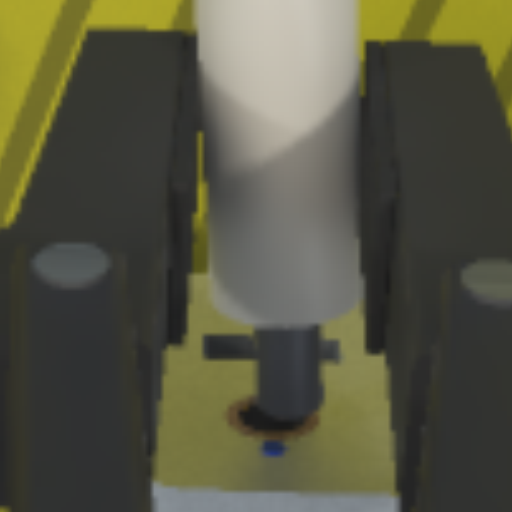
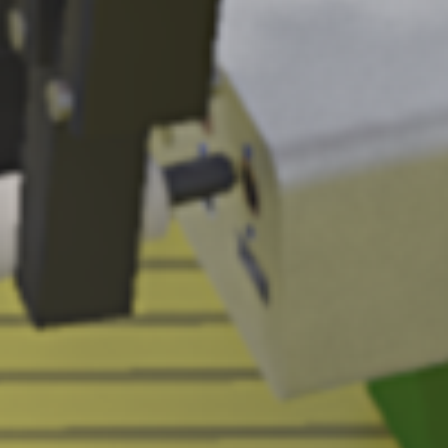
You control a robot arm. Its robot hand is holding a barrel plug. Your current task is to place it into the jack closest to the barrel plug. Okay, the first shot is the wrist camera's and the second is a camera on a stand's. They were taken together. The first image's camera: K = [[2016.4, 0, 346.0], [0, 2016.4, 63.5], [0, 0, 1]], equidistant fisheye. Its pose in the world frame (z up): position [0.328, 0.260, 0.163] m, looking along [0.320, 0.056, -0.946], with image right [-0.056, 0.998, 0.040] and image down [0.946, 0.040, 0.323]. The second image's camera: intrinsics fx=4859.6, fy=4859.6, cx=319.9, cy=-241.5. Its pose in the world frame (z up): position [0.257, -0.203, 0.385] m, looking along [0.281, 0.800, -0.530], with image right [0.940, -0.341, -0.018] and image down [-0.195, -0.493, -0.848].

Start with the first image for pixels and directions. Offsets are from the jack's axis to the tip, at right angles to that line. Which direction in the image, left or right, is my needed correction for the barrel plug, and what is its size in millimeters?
Left, 1.5 mm

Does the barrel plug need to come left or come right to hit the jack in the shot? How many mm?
Left, 1.5 mm

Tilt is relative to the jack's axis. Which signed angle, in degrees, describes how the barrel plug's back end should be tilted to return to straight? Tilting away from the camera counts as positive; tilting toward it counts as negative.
+2°

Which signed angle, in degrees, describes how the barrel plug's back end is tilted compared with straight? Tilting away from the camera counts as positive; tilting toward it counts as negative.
-2°

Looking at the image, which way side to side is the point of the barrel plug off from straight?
Right

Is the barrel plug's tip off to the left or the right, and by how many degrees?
The right, 4°
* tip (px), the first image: (290, 409)
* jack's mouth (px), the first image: (272, 417)
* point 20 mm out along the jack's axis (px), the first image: (282, 199)
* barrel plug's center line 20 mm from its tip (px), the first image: (282, 190)
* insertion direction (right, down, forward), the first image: [-0.06, 0.95, 0.32]
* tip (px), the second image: (230, 170)
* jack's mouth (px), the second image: (249, 187)
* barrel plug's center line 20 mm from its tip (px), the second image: (83, 208)
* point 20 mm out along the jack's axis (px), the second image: (99, 222)
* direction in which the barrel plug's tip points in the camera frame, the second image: [0.91, -0.21, 0.36]
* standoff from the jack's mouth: 2.0 mm
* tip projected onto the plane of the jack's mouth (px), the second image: (245, 167)
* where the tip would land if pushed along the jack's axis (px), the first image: (289, 430)

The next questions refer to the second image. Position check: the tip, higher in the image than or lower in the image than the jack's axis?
higher

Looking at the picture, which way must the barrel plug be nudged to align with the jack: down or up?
Down
